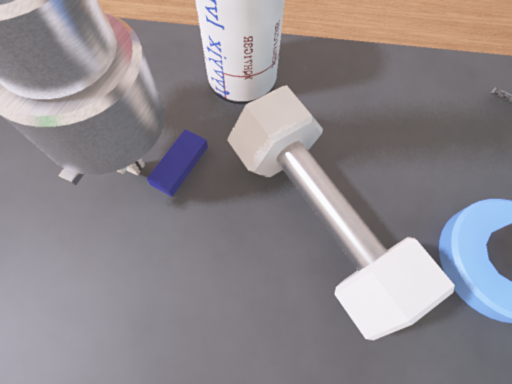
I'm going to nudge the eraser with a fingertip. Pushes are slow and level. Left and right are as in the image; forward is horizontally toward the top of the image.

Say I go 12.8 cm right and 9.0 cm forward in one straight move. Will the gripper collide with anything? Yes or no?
Yes
